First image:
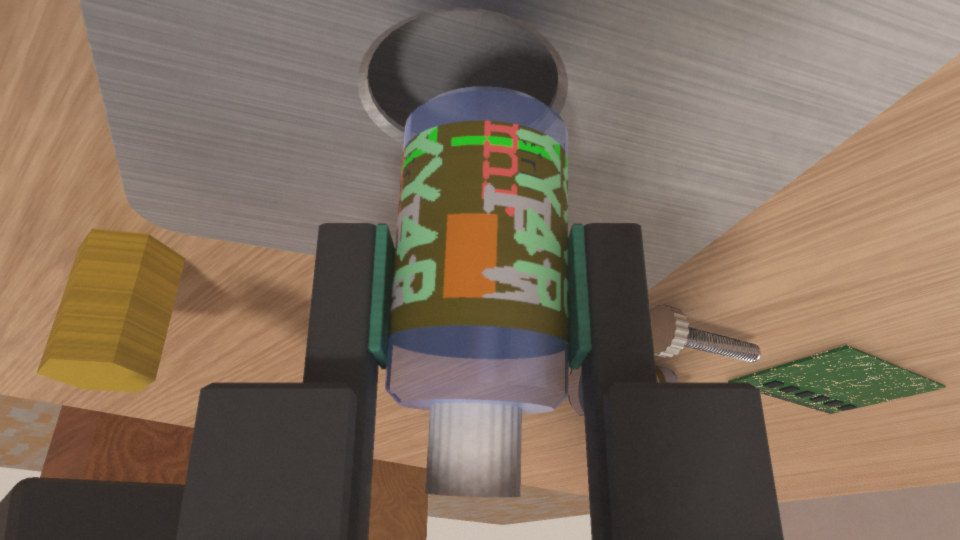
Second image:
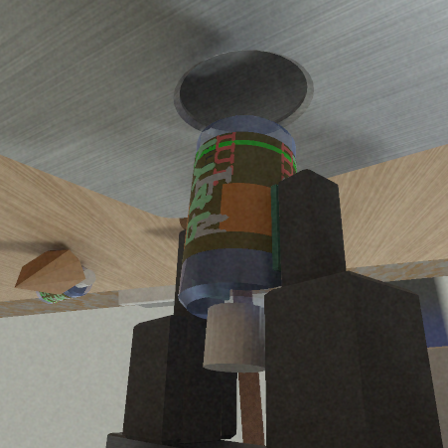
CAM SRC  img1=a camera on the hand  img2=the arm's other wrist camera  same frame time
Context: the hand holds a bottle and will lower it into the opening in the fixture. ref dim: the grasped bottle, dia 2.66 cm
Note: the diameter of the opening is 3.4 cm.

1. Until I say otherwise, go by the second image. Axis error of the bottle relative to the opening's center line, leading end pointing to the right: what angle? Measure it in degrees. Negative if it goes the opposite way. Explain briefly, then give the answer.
Leading end at (246, 144)
50 mm back along its center line: (237, 329)
If it were straight, that would be at (263, 333)
The difference has a component of 24.6 px to the left
At about 4.45 px/mm, that's 24.6 / 4.45 = 5.5 mm
Its back end leans asin(5.5 / 50) = 6° that way, so its leading end points to the right
So: 6
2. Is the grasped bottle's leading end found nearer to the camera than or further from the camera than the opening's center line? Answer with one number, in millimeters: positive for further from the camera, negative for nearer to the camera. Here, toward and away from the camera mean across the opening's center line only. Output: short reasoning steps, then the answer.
The second image: leading end at (246, 144), opening at (244, 101)
The first image: leading end at (486, 124), opening at (463, 93)
Let g be the gap along the axis, d the offset away from the second image's camera, and s the offset to the right in the second image
s ≈ -0.4 mm
In the second image it looks 11.3 mm out along the axis: 0.81 g + 0.58 d = 11.3
In the first image it looks 4.9 mm out along the axis: 0.73 g - 0.49 d - 0.47 s = 4.9
Solving: g = 10.1 mm, d = 5.4 mm
So: 5.4
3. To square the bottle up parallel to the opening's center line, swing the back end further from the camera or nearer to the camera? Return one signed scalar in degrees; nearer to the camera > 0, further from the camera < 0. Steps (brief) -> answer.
If it were straight, the bottle would be seen about 60° from end-on
It's seen about 51° from end-on
Its back end leans 60 - 51 = 9° nearer to the camera, so its leading end points further from the camera
So: -9
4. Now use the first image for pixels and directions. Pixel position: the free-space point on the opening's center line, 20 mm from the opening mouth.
(461, 186)
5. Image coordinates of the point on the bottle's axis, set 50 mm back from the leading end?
(475, 435)
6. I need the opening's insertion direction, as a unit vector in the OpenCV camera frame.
[0.00, -0.88, 0.47]
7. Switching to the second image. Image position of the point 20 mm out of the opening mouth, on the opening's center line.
(250, 168)
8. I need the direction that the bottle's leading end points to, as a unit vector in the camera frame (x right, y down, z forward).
[0.04, -0.89, 0.45]
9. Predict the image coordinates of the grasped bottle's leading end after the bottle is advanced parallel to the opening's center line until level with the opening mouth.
(243, 112)
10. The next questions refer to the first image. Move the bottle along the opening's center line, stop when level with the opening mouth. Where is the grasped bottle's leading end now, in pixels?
(486, 79)
